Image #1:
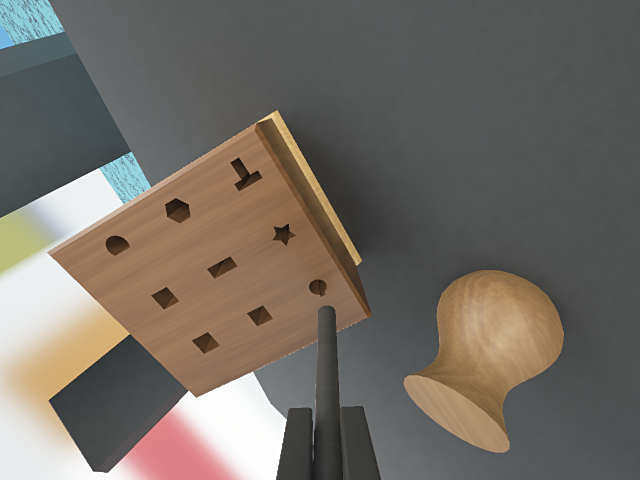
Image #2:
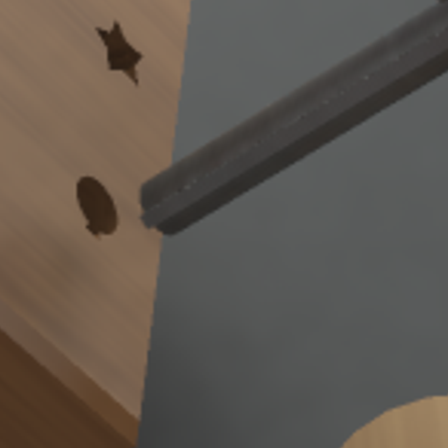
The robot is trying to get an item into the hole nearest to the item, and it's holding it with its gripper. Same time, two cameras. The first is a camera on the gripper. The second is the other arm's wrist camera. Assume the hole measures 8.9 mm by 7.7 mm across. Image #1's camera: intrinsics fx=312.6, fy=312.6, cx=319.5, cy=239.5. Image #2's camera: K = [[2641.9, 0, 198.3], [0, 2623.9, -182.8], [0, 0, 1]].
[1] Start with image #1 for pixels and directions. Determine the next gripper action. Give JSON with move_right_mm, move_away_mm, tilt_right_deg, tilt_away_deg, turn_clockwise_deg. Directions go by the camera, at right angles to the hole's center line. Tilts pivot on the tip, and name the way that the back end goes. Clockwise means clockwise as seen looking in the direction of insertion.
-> {"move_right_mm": -2.8, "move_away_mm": -5.8, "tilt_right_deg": 4, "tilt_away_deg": -3, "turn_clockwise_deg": -27}
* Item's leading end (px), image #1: [326, 312]
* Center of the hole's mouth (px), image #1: [317, 287]
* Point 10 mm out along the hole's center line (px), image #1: [318, 300]
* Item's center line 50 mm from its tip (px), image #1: [327, 435]
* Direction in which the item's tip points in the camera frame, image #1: [0.02, -0.44, 0.90]
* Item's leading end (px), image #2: [159, 208]
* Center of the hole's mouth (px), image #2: [97, 205]
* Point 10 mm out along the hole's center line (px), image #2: [161, 170]
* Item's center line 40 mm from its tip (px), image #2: [422, 48]
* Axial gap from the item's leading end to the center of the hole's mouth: 10.3 mm
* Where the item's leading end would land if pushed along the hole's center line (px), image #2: [92, 244]
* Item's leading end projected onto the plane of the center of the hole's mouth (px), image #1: [325, 297]

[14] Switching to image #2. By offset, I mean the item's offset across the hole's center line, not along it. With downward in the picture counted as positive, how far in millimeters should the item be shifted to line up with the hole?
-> -3.8 mm
